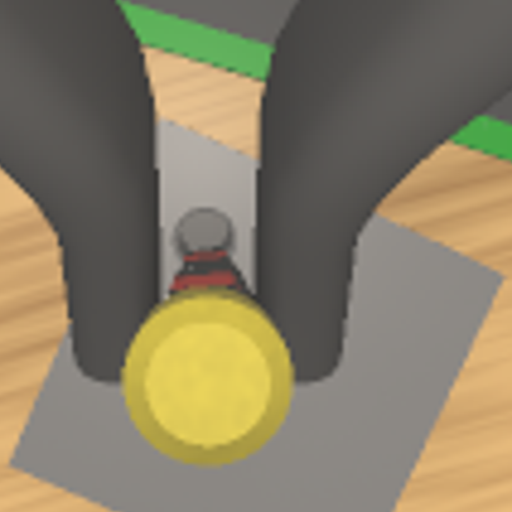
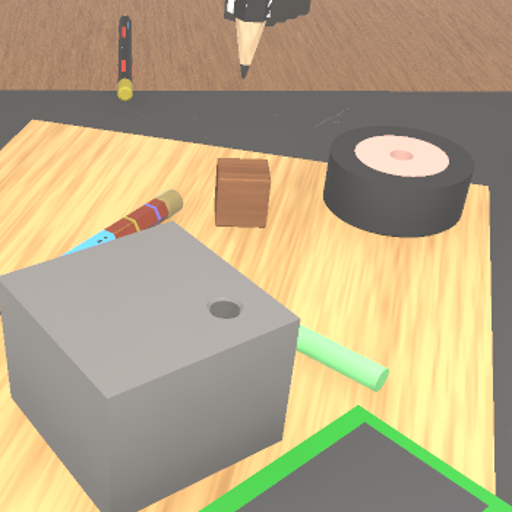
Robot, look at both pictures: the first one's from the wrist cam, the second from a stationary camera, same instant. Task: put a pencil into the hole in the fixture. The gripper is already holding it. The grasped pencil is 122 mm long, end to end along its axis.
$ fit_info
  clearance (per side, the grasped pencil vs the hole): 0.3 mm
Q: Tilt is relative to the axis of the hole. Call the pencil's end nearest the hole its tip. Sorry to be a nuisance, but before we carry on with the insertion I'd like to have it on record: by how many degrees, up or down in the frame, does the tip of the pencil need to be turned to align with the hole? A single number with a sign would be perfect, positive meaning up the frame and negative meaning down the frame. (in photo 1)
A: +3°
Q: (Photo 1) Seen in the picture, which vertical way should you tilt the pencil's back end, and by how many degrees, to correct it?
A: Down, 3°
